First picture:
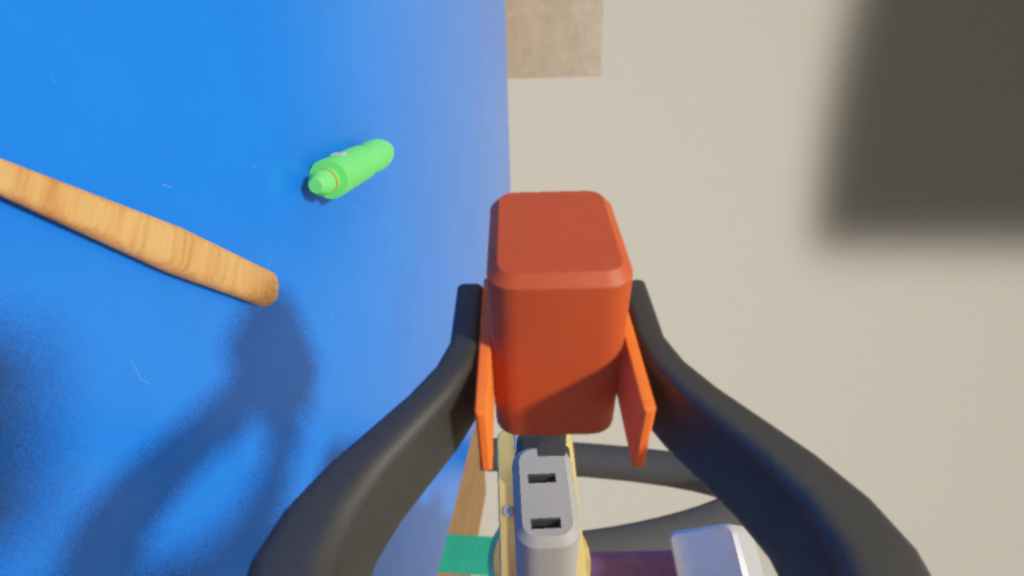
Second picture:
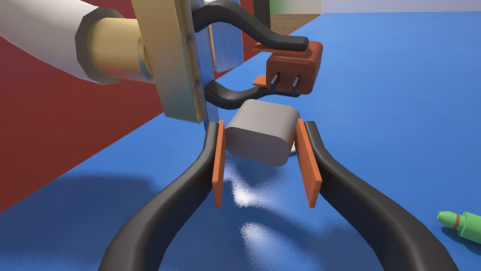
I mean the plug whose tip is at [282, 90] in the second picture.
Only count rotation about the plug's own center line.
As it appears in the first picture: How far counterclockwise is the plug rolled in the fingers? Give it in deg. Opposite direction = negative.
0.0
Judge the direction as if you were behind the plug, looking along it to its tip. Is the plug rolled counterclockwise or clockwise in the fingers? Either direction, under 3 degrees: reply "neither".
neither
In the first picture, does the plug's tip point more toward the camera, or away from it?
Away
